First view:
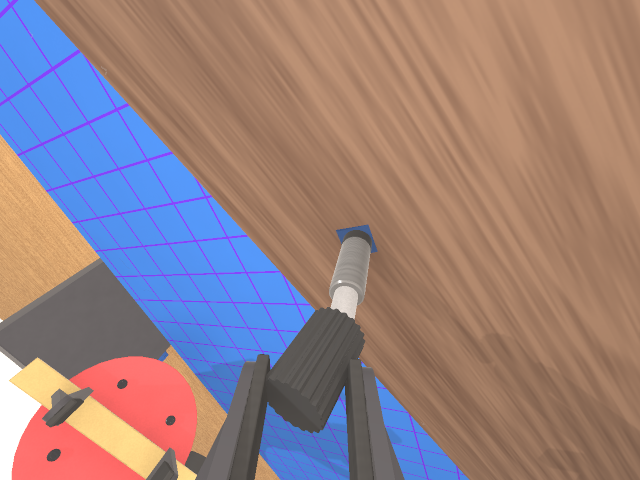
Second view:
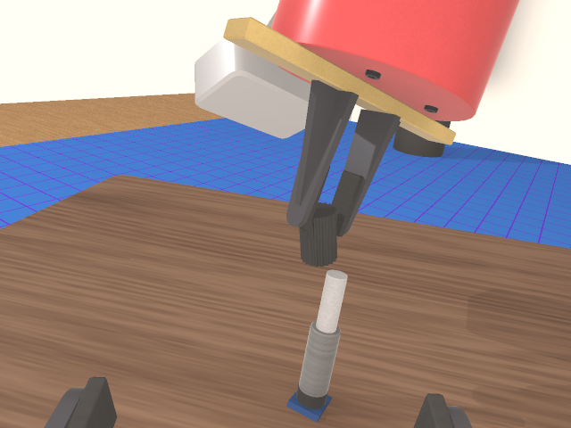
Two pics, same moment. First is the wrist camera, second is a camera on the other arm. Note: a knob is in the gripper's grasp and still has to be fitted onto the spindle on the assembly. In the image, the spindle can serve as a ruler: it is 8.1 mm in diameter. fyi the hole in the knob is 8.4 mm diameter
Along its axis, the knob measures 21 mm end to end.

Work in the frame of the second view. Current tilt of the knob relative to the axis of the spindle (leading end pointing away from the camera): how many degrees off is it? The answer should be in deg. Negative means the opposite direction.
+11.6
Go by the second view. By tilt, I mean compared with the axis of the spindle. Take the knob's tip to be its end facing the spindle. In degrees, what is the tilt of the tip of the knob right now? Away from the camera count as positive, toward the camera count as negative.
+11.6°
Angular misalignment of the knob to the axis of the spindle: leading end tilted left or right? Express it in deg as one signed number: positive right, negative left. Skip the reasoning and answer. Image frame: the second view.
+10.8
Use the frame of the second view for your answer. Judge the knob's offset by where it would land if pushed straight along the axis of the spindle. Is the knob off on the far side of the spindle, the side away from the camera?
Yes
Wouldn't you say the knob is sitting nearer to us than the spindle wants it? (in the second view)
No
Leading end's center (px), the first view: x=337, y=330
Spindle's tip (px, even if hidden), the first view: x=334, y=352
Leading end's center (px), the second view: x=318, y=257
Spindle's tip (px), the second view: x=337, y=274
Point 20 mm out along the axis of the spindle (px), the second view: x=347, y=224
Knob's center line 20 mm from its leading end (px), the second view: x=317, y=212
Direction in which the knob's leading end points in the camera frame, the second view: [0.06, 0.90, 0.42]
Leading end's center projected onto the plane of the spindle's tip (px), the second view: x=318, y=262
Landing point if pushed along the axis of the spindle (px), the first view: x=338, y=323
